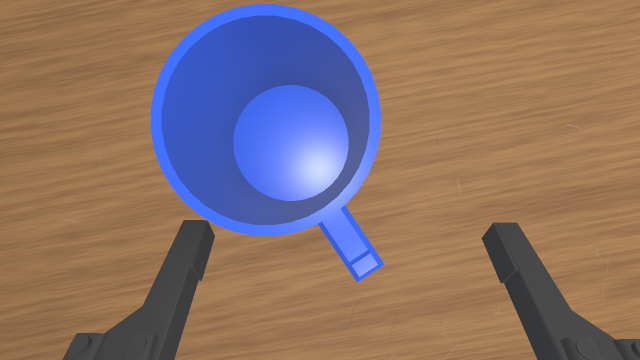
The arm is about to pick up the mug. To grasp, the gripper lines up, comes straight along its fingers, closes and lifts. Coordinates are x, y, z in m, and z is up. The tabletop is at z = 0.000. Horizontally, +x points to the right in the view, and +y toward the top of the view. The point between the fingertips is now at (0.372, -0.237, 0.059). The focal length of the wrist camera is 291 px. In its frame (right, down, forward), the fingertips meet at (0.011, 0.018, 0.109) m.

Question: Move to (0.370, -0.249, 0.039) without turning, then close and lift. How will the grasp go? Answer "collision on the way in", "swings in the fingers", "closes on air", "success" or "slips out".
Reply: success
